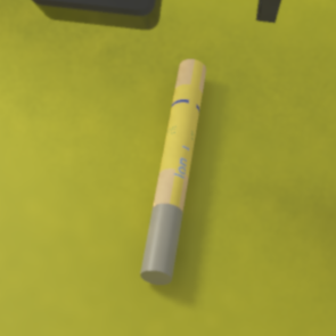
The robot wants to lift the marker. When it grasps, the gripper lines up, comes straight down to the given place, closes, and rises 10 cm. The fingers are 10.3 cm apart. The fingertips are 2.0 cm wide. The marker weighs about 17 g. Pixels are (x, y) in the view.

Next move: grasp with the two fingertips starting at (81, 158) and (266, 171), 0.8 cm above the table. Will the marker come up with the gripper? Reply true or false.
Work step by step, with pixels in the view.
Way in: clear.
The fingers overlap it by 0.8 cm from their tips.
Width at the pads: 1.6 cm
Once gripped, the pads press on it about 5° from head-on.
Weight: about 17 g
Center of mass: (175, 165), 0.1 cm horizontally from the middle of where it's gripped
The pads can hold that.
Answer: true
